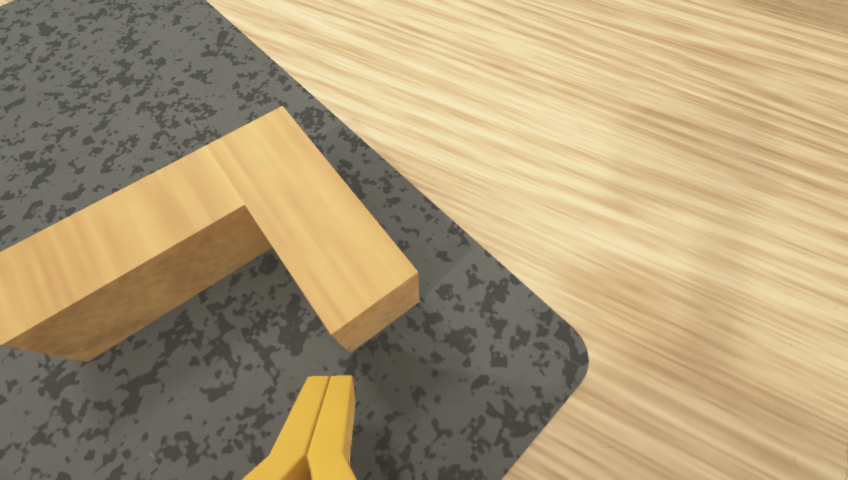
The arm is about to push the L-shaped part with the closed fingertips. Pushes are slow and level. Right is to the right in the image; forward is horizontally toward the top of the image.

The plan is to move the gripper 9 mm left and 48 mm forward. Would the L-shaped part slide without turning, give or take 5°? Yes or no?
No
